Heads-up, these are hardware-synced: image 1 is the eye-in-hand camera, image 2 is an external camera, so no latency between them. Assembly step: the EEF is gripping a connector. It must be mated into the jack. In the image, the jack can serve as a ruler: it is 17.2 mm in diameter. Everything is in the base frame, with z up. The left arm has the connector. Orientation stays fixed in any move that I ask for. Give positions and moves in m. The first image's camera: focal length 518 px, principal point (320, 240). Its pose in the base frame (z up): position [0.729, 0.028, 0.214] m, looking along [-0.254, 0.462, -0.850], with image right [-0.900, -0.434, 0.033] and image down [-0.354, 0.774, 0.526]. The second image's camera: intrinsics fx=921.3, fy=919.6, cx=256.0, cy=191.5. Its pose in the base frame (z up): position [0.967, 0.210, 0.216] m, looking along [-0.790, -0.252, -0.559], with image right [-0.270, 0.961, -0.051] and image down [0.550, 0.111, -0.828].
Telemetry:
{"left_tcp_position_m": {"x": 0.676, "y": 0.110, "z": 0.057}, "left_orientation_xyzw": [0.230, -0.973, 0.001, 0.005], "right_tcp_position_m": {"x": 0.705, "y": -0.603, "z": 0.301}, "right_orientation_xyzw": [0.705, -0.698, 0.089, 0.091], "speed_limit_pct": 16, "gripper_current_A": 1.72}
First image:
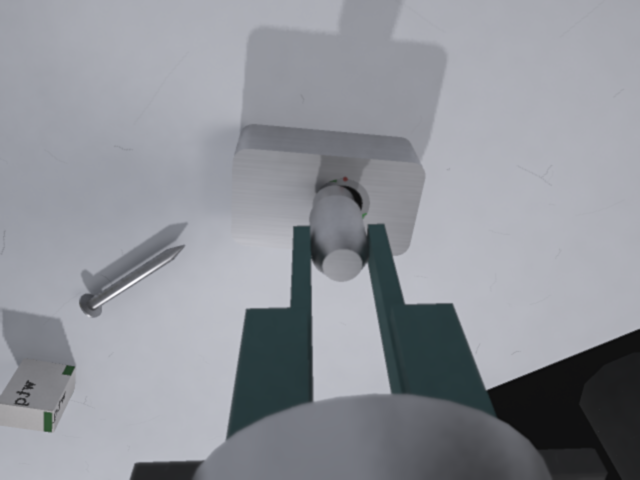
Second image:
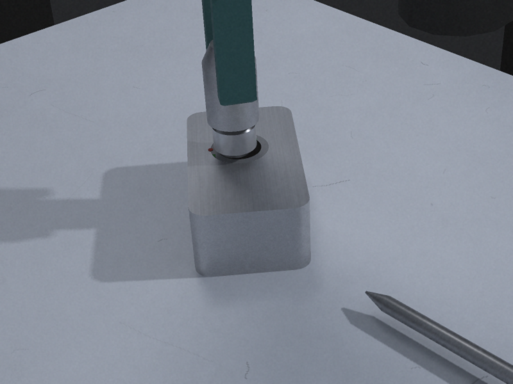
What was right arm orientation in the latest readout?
[0.705, -0.698, 0.089, 0.091]
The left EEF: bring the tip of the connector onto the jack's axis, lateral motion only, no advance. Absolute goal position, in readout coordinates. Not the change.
{"x": 0.672, "y": 0.110, "z": 0.057}
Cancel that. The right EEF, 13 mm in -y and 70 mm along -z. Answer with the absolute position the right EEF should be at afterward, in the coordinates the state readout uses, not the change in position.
{"x": 0.705, "y": -0.616, "z": 0.231}
